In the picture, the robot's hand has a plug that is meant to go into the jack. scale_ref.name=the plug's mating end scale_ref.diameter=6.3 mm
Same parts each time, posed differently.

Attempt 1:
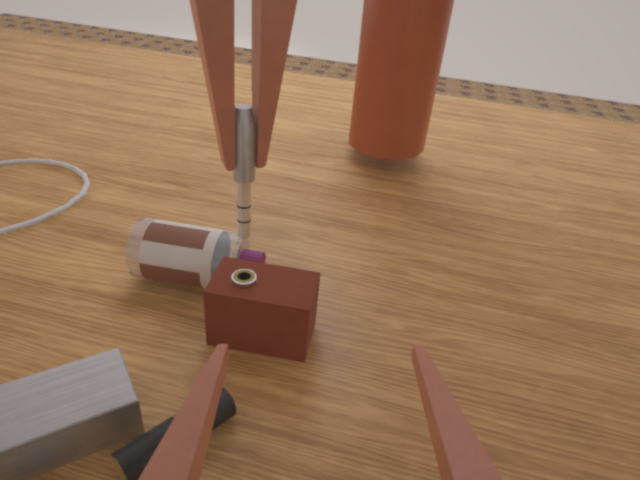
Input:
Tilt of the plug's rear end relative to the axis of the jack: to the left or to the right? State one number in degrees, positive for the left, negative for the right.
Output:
0
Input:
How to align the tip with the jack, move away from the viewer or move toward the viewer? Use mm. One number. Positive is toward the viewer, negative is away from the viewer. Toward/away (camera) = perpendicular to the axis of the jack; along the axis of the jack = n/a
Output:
0.0
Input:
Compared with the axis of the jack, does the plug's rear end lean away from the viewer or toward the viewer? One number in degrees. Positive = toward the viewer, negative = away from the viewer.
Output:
0
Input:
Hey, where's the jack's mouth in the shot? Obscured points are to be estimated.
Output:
(244, 276)

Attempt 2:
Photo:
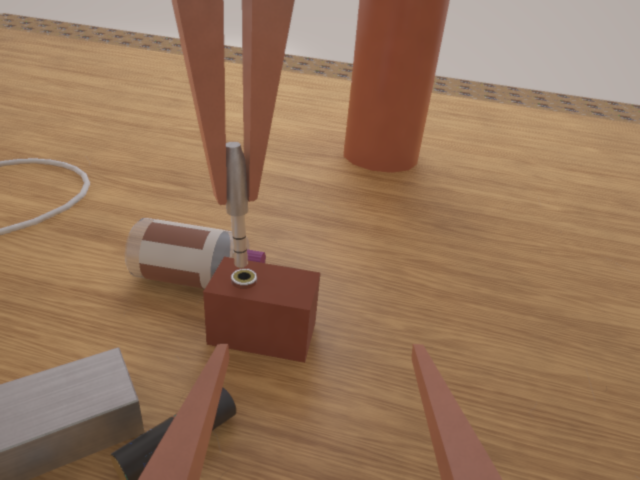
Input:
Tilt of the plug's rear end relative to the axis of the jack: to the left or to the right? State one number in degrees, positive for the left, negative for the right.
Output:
3
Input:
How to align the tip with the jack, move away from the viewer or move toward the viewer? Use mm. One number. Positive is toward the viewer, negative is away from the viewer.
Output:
-0.3
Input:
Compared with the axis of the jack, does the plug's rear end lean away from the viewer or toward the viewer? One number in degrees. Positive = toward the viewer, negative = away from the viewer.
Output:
-1
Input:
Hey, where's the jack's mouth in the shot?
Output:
(244, 276)

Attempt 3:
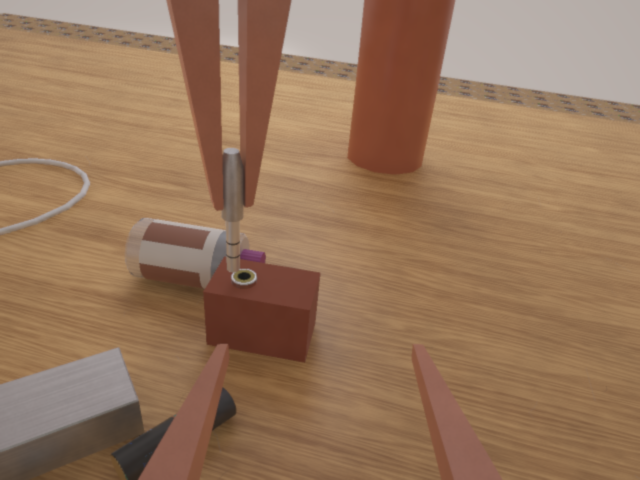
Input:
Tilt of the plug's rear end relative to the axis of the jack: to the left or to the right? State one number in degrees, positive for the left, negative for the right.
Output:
0
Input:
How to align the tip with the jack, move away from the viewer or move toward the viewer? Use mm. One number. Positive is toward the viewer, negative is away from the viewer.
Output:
-1.2
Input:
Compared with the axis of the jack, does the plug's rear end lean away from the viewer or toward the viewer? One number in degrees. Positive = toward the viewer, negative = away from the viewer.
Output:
0
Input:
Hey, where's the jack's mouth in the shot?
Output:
(244, 276)

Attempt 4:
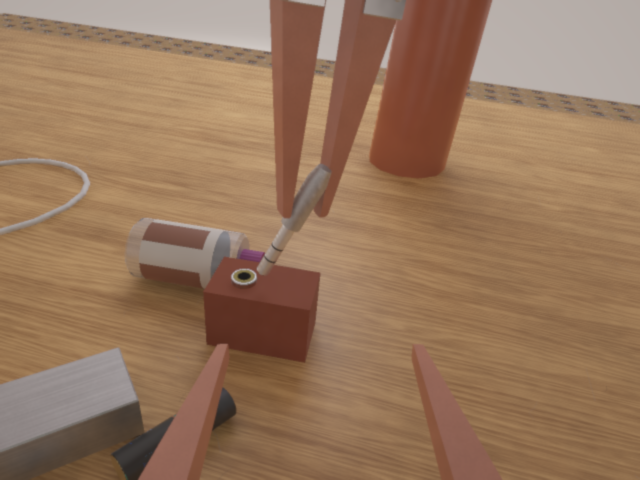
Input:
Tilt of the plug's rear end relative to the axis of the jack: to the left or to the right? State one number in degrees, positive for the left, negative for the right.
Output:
-25
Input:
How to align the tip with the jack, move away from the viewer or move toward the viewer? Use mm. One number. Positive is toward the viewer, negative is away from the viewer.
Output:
-4.8
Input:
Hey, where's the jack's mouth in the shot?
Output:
(244, 276)

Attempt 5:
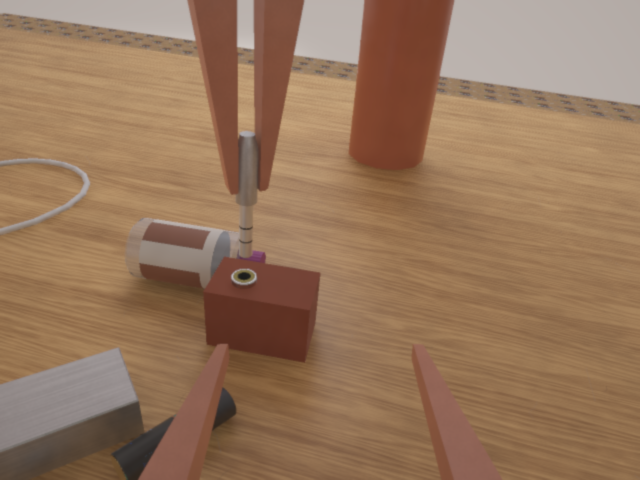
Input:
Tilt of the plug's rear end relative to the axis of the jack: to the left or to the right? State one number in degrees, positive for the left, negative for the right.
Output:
-1
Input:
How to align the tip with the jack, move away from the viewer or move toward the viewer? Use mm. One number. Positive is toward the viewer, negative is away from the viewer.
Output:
1.7
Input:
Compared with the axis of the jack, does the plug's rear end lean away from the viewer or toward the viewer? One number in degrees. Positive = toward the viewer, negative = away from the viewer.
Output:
0
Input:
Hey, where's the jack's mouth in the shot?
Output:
(244, 276)

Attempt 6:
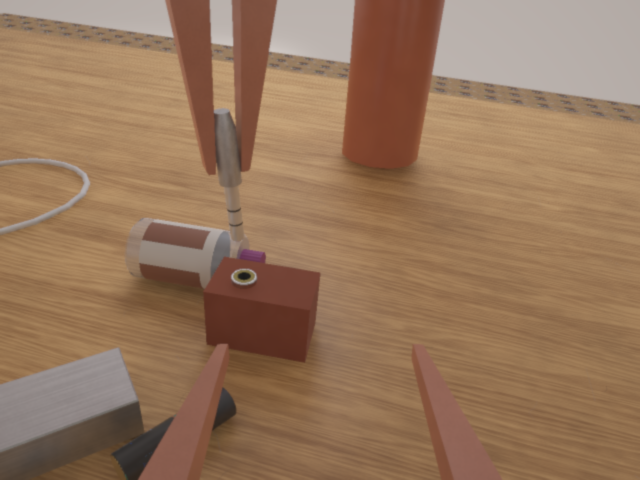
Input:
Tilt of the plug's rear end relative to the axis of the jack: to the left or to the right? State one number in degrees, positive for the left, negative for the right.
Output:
5
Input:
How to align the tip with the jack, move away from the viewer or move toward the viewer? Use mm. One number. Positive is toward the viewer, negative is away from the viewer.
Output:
-0.3
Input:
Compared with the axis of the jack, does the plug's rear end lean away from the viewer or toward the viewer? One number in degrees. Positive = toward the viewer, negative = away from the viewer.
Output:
1
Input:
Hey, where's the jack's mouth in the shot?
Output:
(244, 276)

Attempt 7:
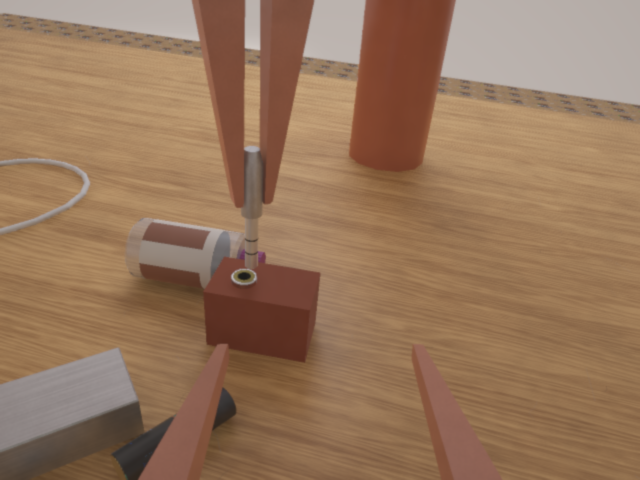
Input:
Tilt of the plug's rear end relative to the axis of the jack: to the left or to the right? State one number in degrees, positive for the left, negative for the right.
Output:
0
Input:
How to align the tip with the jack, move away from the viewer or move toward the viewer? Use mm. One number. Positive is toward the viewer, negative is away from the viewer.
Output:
1.4
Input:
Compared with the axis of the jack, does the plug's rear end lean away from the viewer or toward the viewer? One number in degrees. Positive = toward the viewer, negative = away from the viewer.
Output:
0
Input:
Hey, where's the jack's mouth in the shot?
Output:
(244, 276)

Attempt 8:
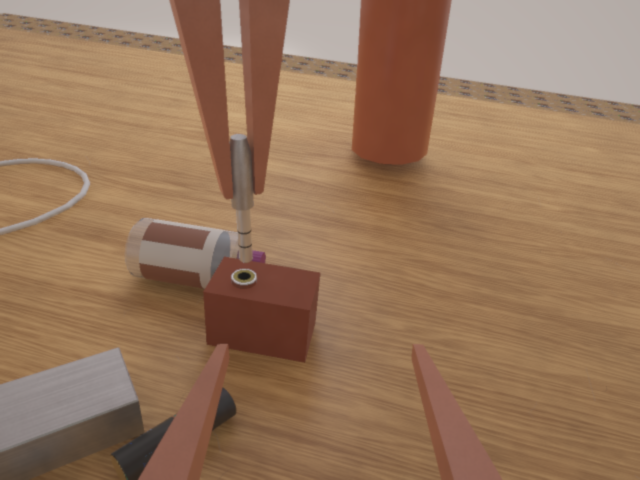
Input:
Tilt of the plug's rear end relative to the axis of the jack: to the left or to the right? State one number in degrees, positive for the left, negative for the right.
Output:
3
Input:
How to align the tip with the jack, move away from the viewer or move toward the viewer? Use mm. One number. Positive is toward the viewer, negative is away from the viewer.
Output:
-3.0
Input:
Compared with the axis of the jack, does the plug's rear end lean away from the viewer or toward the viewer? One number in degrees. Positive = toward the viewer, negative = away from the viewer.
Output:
0
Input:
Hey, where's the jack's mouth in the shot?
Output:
(244, 276)
